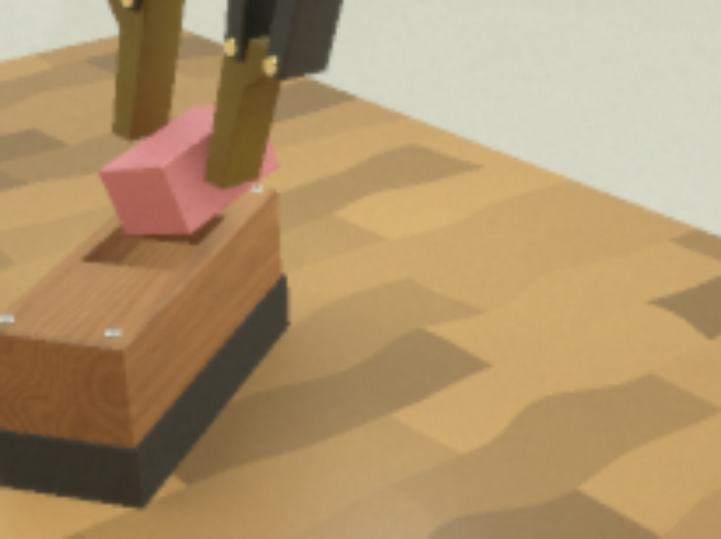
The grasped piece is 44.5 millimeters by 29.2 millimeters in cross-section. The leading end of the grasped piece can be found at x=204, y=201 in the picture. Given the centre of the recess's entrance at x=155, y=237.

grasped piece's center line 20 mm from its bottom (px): x=179, y=142
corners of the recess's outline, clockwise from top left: x=79, y=261, x=140, y=206, x=226, y=215, x=171, y=271
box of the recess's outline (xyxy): [79, 206, 226, 271]
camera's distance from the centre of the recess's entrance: 53.1 cm
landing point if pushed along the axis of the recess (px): x=207, y=241
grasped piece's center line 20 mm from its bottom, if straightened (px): x=199, y=139
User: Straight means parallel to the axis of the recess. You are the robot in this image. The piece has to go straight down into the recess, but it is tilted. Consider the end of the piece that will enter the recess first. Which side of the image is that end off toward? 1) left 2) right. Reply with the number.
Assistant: 2
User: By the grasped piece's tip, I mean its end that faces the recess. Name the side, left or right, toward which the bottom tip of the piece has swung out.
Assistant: right
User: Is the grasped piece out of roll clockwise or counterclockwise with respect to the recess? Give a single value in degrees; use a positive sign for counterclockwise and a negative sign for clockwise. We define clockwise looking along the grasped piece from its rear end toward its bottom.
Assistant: -20
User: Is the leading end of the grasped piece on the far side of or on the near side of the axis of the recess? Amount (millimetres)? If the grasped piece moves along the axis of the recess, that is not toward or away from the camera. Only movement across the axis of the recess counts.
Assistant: Can't tell exactly from this view: probably between 11.0 mm to the near side and 1.0 mm to the far side. A closer look or another angle would help.
